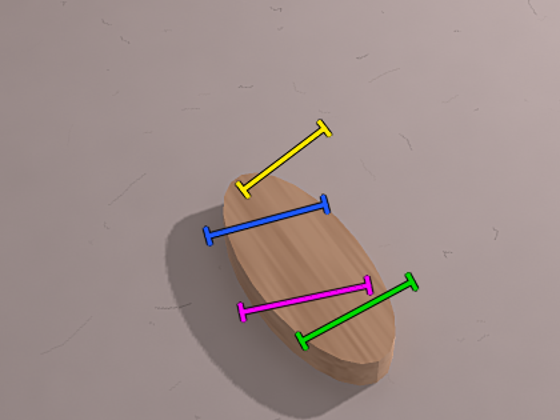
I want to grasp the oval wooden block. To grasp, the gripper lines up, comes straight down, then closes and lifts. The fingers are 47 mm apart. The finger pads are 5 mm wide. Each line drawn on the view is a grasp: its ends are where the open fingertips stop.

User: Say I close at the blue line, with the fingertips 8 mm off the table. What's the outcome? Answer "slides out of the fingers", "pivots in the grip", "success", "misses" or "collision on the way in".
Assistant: success
